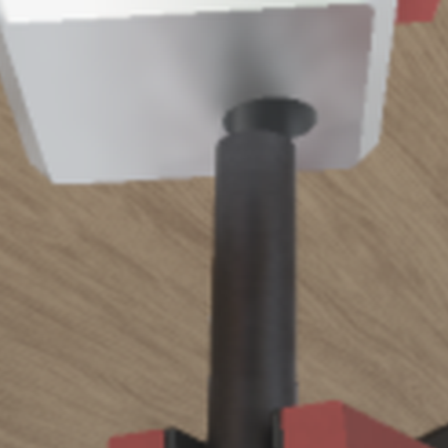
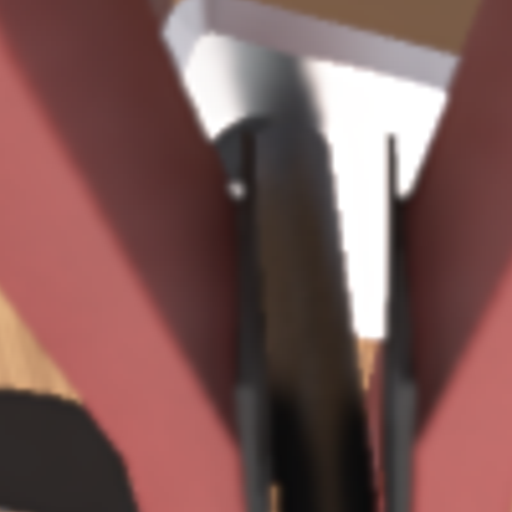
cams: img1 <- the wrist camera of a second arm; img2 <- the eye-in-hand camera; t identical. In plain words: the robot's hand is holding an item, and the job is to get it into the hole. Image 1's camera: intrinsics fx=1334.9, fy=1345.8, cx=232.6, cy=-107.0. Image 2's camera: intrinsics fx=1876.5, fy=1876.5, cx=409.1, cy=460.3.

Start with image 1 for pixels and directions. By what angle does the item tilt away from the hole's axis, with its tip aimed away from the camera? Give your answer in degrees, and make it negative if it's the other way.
-1.2
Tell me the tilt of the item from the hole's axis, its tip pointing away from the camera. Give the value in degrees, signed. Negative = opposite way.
-1.2
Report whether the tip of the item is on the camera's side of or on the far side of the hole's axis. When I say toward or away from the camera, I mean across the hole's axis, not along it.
Far side
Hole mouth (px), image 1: (270, 120)
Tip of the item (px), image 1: (255, 147)
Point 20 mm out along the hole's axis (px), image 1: (285, 335)
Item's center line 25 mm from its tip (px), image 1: (252, 427)
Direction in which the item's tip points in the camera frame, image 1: [0.02, -0.82, 0.58]
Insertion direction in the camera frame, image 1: [-0.05, -0.80, 0.60]
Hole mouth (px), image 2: (264, 153)
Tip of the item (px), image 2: (288, 156)
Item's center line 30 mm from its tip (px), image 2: (320, 447)
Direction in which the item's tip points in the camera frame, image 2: [-0.12, -0.81, 0.57]
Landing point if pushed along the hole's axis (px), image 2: (288, 142)
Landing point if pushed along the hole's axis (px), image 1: (254, 131)
